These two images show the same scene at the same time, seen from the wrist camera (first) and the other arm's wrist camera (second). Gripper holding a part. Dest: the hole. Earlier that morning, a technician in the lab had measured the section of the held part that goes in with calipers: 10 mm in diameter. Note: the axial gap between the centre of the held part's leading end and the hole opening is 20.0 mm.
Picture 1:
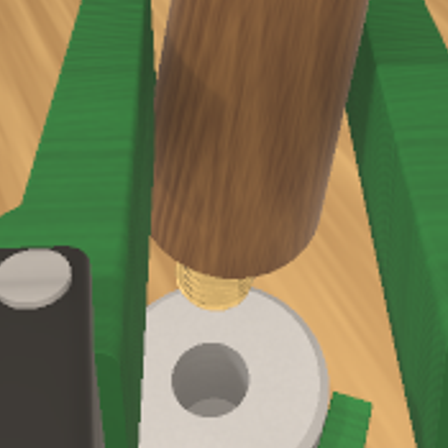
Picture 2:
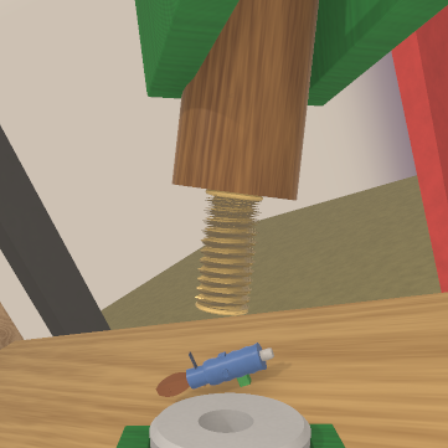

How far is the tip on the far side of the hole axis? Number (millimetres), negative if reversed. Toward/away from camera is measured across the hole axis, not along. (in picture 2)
5
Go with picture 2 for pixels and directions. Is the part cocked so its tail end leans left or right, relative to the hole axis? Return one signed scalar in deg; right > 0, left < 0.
6
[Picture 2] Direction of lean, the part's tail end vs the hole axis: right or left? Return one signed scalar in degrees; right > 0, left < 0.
6
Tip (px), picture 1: (214, 276)
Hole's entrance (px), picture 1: (210, 379)
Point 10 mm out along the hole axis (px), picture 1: (208, 346)
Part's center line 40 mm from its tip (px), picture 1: (252, 82)
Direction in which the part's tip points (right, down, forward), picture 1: [-0.13, 0.65, 0.75]
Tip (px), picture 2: (221, 309)
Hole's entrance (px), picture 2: (226, 420)
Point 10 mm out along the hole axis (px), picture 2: (226, 370)
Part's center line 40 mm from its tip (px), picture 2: (251, 38)
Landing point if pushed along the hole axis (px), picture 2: (221, 410)
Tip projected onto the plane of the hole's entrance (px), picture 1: (217, 346)
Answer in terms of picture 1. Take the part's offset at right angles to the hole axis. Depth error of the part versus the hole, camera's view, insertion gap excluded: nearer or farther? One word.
farther
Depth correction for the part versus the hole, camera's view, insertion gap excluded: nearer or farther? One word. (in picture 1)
nearer
